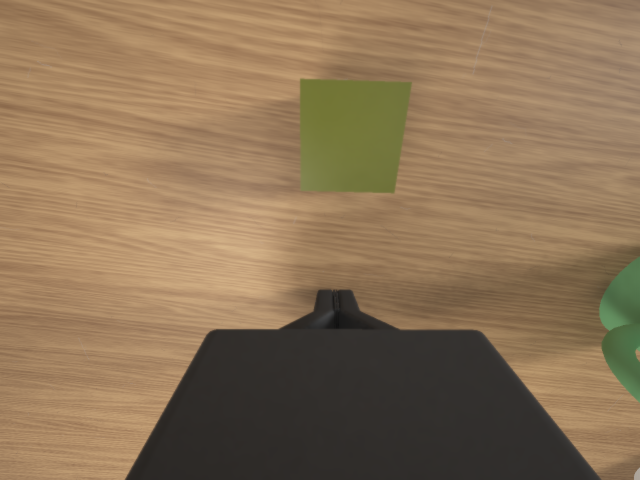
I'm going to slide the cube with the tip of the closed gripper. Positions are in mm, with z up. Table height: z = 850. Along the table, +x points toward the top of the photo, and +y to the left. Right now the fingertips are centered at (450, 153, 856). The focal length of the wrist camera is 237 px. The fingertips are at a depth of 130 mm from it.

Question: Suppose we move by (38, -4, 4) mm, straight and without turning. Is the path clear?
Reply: Yes.
